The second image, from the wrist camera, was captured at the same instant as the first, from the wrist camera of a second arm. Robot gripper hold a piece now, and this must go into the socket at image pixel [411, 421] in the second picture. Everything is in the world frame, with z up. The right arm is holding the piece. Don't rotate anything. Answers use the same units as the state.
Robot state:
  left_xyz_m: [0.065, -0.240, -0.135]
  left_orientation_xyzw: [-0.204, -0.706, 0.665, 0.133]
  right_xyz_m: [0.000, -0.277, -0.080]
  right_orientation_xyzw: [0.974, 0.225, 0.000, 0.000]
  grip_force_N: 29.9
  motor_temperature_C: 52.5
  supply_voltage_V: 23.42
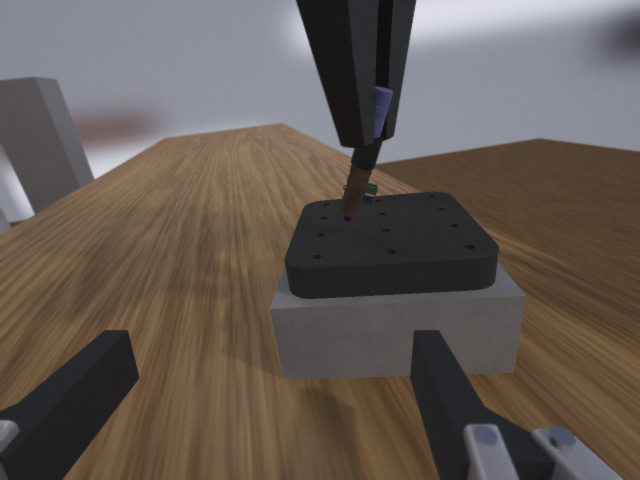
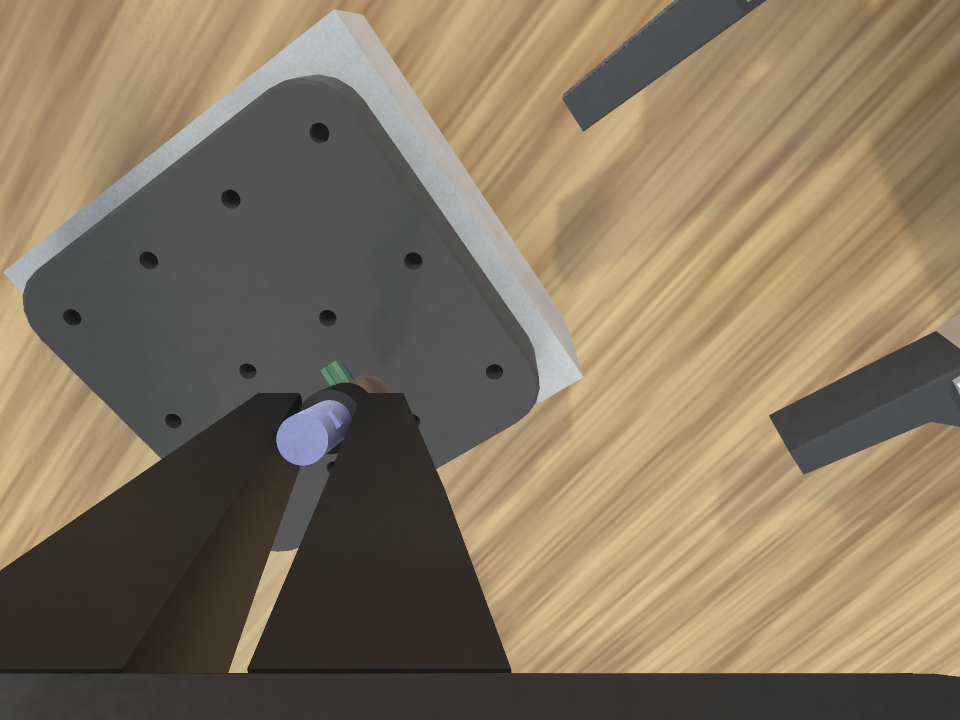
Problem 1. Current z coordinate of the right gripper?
-0.080
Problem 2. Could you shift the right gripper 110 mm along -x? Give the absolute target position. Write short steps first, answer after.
Now at [0.000, -0.277, -0.080]
Move by [-0.110, 0.000, 0.000]
x: 0.000 - 0.110 = -0.110
y: -0.277 + 0.000 = -0.277
z: -0.080 + 0.000 = -0.080
So: [-0.110, -0.277, -0.080]
